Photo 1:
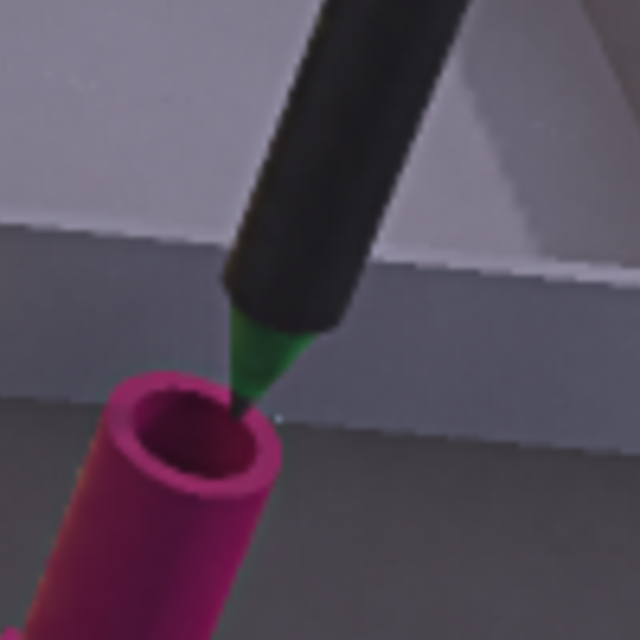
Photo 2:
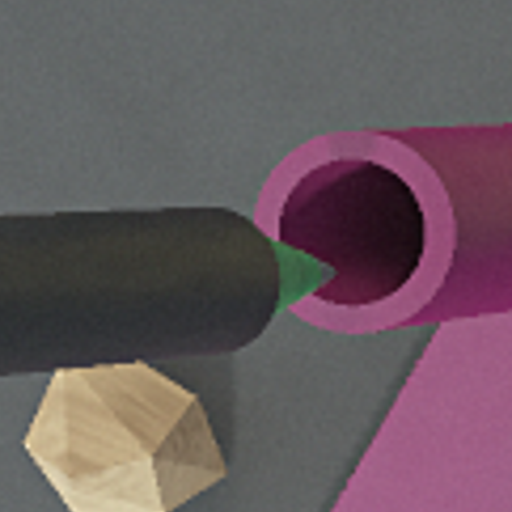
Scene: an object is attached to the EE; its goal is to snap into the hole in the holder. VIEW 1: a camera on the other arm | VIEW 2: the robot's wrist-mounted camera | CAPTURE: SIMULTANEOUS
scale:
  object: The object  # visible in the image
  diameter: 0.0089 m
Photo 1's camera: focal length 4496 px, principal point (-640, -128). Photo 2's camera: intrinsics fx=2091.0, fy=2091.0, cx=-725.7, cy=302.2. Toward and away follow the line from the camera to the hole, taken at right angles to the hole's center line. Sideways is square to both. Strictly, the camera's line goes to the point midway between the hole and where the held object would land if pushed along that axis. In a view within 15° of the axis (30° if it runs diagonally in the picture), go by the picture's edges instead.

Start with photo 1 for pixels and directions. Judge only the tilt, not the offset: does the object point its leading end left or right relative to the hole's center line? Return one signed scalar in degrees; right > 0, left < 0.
0
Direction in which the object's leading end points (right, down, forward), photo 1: [-0.15, 0.78, 0.61]
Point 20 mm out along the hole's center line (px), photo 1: (275, 222)
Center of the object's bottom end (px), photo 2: (328, 272)
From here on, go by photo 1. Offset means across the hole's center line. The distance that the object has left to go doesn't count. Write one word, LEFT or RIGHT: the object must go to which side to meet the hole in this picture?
LEFT
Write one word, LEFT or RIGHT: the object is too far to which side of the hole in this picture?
RIGHT
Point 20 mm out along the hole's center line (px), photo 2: (170, 250)
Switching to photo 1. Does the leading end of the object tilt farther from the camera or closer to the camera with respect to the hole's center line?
Farther
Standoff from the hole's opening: 2.4 mm
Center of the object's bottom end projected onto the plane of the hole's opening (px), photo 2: (348, 270)
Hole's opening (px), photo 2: (349, 232)
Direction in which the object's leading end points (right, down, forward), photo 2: [0.84, -0.05, 0.53]
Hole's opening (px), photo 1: (193, 433)
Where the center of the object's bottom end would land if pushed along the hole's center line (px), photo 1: (226, 440)
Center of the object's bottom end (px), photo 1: (236, 416)
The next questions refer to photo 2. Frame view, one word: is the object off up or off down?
down
